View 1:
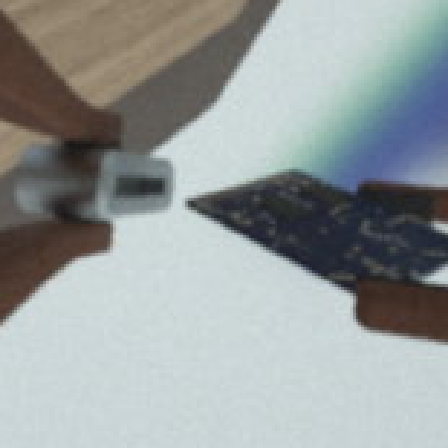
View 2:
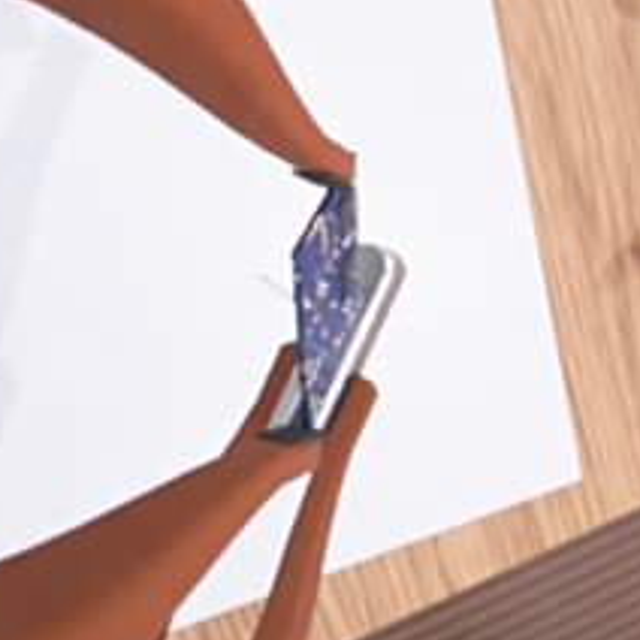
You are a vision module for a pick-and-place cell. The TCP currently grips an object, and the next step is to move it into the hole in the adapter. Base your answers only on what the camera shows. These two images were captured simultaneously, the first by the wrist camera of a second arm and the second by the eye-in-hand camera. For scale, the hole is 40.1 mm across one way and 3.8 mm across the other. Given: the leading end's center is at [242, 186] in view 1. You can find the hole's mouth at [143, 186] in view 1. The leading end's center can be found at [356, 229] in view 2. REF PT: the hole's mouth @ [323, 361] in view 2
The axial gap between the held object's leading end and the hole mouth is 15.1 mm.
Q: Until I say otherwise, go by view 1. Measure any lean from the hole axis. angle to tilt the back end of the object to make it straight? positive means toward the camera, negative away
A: -29°
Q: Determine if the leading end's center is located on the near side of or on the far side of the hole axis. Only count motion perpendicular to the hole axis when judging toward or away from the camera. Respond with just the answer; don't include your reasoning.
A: Far side
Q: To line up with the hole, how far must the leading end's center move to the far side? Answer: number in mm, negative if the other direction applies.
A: -32.5
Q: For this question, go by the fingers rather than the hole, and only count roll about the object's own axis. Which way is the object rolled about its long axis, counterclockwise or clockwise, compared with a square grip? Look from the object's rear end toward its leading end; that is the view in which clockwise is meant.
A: Counterclockwise
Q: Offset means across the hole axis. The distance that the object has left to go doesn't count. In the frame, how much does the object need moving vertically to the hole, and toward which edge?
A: 2.4 mm, toward the bottom edge
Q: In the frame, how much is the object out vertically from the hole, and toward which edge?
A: 2.4 mm, toward the top edge
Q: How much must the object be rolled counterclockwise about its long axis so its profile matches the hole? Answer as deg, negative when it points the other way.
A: -19
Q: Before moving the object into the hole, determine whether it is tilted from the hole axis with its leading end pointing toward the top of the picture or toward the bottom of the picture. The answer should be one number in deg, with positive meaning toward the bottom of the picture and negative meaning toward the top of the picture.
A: -16
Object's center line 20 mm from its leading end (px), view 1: [314, 219]
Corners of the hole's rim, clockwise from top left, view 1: [116, 175], [166, 178], [164, 195], [114, 197]
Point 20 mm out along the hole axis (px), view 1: [246, 198]
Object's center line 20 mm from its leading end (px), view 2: [335, 273]
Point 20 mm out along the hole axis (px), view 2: [293, 365]
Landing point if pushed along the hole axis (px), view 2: [374, 235]
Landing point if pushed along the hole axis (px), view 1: [177, 179]
